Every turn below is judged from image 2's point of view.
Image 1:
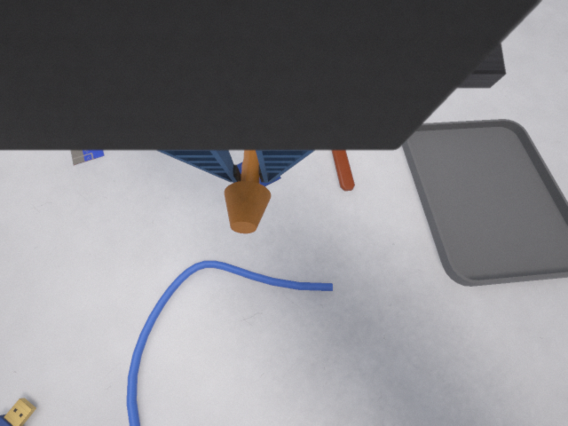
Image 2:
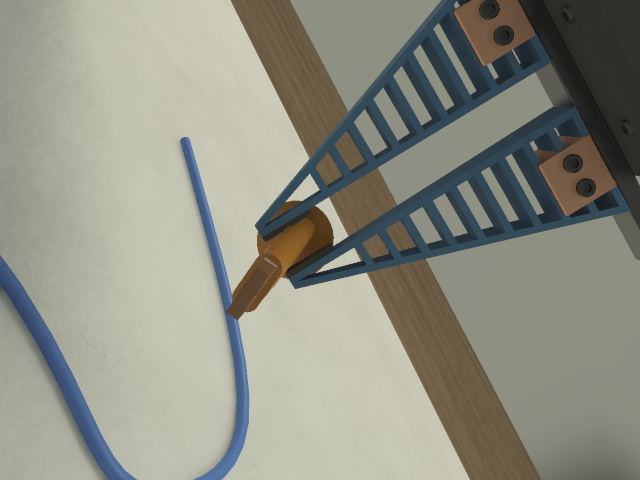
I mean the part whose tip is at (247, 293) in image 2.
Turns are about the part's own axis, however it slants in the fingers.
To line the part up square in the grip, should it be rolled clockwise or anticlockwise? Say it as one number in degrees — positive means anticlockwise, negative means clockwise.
-24

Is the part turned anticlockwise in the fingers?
yes
